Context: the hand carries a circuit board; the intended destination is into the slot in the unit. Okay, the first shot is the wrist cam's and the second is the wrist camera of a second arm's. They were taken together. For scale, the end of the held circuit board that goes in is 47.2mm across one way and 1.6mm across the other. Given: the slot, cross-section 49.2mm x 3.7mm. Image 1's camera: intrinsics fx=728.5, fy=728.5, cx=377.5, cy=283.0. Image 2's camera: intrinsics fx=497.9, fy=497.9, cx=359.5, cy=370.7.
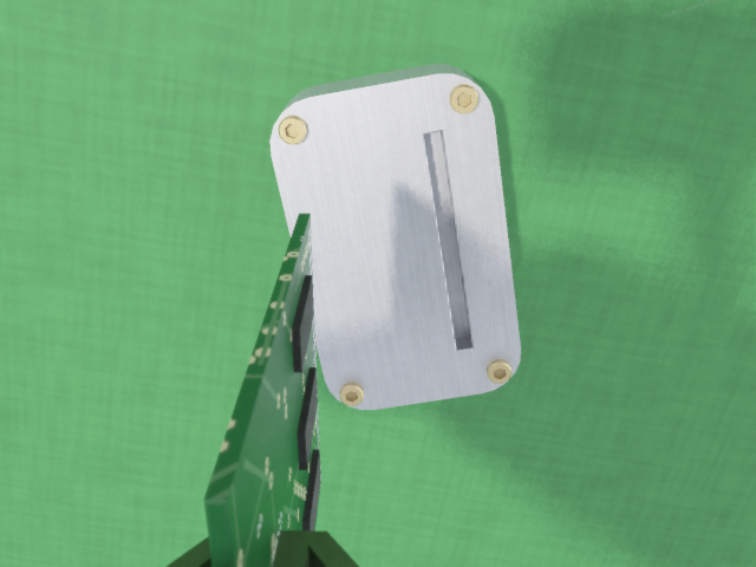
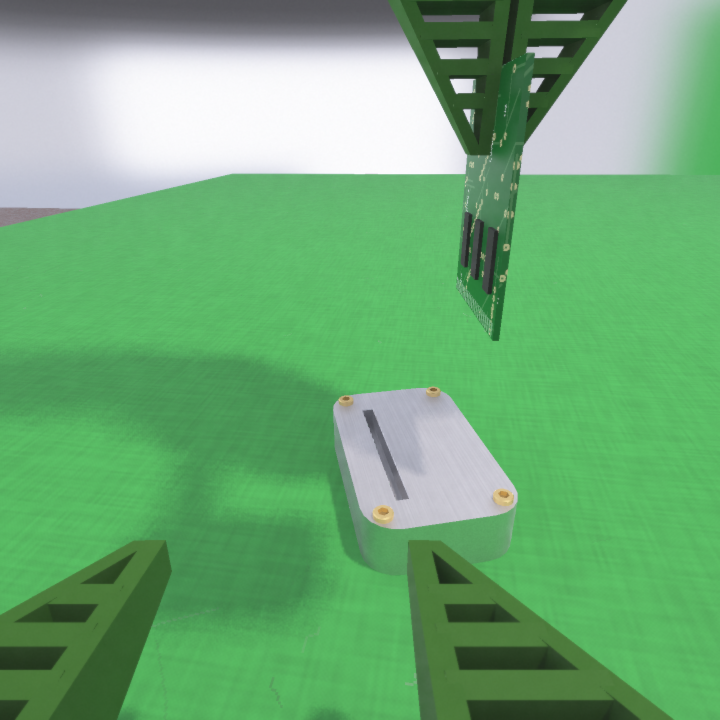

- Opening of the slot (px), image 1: (449, 248)
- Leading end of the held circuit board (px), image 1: (311, 358)
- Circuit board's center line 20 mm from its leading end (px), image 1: (296, 437)
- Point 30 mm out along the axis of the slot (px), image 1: (465, 308)
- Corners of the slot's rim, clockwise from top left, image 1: (423, 134), (441, 131), (473, 348), (456, 351)
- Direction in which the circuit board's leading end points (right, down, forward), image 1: [0.01, -0.42, 0.91]
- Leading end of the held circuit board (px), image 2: (474, 310)
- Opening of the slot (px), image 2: (382, 448)
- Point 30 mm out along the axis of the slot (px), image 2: (383, 363)
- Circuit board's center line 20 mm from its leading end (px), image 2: (481, 238)
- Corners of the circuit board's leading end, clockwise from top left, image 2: (456, 288), (461, 288), (498, 340), (491, 340)
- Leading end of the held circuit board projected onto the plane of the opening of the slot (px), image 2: (461, 444)
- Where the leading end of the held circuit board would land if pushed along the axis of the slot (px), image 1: (329, 253)
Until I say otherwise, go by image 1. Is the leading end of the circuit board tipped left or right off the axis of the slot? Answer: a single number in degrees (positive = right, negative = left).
1
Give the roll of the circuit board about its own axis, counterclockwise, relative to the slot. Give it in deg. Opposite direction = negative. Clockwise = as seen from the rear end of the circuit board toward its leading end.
-10
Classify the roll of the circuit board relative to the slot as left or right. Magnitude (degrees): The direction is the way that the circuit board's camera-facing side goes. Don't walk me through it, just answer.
10° right
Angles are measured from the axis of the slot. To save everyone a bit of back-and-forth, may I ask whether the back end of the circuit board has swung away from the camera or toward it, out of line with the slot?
Away
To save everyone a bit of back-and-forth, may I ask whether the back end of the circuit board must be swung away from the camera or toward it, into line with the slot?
Toward
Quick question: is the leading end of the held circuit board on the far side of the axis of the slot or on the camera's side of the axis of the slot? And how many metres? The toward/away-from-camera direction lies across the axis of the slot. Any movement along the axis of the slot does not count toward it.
0.000 m
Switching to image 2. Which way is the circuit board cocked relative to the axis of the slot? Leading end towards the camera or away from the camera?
Towards
